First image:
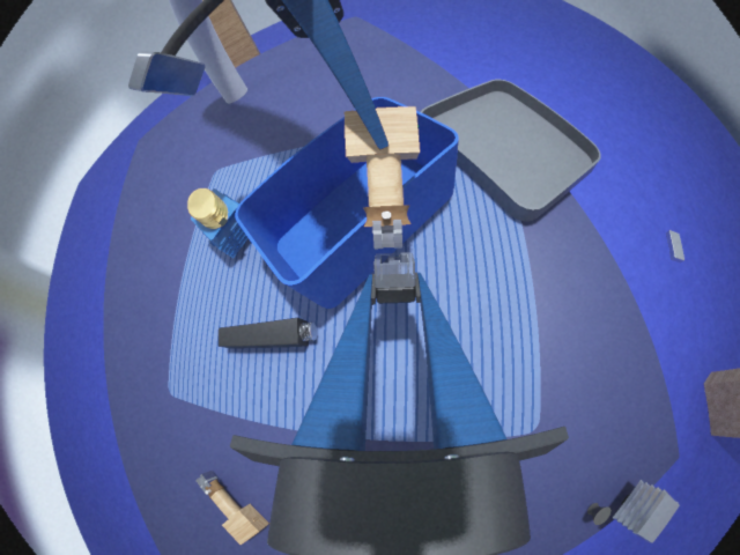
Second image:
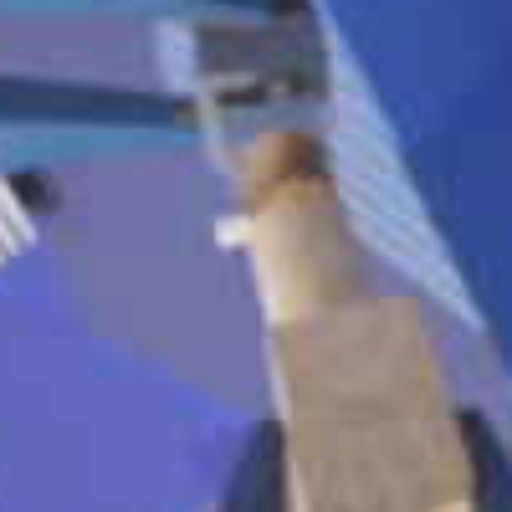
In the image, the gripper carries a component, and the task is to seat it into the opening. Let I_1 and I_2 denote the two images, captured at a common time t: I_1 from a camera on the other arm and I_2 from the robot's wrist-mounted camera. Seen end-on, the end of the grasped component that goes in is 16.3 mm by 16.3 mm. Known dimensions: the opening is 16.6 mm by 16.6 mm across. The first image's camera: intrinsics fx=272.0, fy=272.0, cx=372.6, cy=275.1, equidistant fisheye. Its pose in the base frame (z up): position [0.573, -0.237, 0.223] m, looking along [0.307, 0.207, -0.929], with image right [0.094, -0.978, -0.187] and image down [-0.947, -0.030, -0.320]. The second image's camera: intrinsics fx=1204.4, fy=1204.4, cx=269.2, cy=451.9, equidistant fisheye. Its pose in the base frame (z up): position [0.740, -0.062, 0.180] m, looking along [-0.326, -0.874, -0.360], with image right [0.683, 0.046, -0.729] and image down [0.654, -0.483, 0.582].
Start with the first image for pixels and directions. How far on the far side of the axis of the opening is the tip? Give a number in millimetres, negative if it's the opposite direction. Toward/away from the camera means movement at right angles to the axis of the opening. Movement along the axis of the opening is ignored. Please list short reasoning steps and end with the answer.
The first image: tip at [388, 246], opening at [394, 258]
The second image: tip at [269, 135], opening at [267, 119]
Let g be the gap along the axis, d the offset away from the first image's camera, and s the offset to the right in the first image
s ≈ -3.1 mm
In the first image it looks 7.1 mm out along the axis: 0.96 g + 0.29 d = 7.1
In the second image it looks 0.2 mm across the axis (right is positive): 1.0 d + 0.05 s = 0.2
Solving: g = 7.3 mm, d = 0.4 mm
Final answer: 0.4
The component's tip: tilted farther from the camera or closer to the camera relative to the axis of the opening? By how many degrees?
8° closer
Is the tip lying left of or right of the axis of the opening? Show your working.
Tip at [388, 246], opening at [394, 258]
Gap along the axis ≈ 7.3 mm
Pushed straight in, it lands at [389, 258]
Its miss has a component of 5.1 px left
Scale that way ≈ 1.65 px/mm
Offset = 5.1 / 1.65 = 3.1 mm
Final answer: left
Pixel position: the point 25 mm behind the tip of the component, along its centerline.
[386, 205]
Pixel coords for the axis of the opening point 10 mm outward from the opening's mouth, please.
[393, 242]
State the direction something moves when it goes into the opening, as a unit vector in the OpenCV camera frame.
[0.07, 0.93, 0.35]
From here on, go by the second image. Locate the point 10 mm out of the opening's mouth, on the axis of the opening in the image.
[270, 159]
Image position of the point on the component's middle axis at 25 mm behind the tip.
[301, 243]
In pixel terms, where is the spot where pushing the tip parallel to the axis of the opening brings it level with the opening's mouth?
[267, 106]
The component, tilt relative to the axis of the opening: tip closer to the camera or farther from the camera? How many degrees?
0°
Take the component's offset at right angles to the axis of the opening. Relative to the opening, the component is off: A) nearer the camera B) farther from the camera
A
